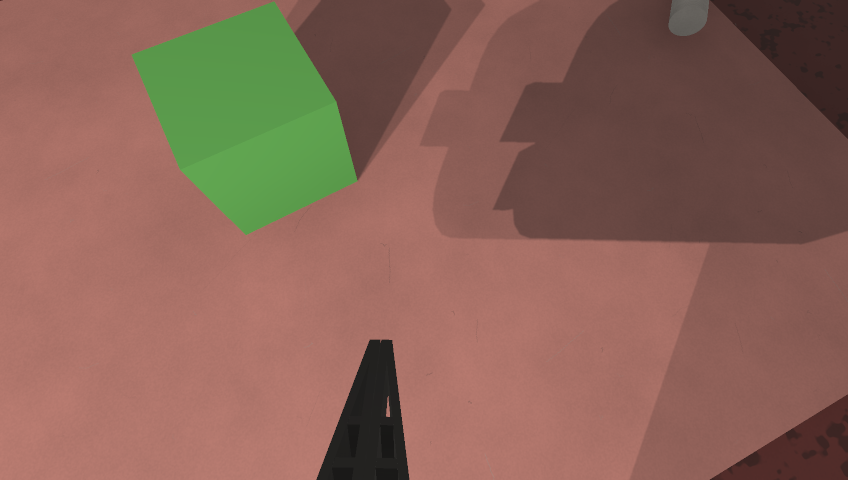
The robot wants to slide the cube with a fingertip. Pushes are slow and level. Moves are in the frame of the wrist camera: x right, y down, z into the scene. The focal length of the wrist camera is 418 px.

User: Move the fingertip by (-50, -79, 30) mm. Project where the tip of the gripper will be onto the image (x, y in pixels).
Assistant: (246, 102)

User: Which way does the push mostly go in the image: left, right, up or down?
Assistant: up

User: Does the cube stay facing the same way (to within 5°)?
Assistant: Yes

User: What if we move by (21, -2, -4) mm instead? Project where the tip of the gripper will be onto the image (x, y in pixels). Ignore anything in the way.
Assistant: (462, 353)

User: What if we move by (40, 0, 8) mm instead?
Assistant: (523, 347)

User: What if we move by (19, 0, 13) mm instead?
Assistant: (448, 343)

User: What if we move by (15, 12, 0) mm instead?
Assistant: (437, 400)
